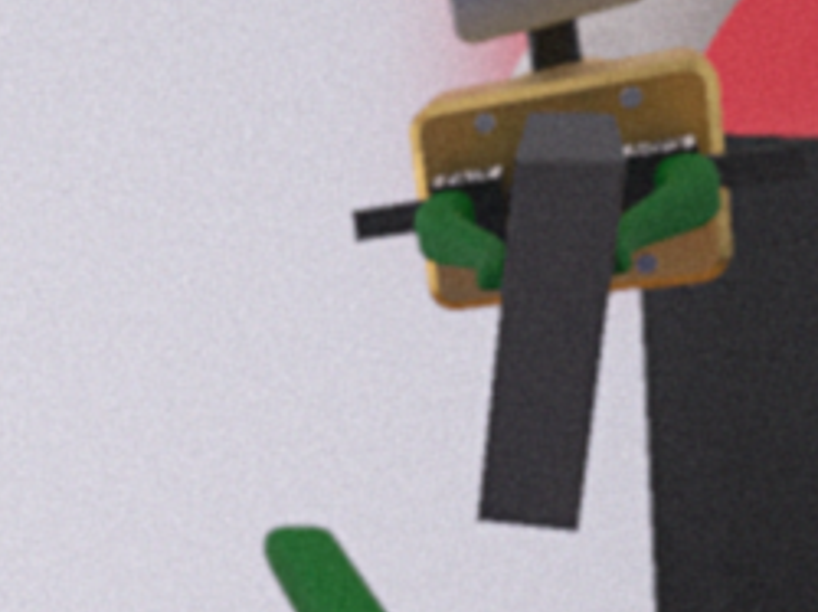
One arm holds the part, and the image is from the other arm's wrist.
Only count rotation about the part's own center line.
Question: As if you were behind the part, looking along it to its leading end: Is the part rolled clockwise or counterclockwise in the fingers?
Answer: Counterclockwise
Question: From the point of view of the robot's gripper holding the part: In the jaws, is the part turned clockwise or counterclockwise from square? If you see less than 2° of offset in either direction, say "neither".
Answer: Counterclockwise
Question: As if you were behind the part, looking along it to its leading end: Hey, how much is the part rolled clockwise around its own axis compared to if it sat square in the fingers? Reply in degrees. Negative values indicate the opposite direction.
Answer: -11
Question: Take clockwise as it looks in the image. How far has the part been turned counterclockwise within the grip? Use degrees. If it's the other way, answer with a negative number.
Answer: -11
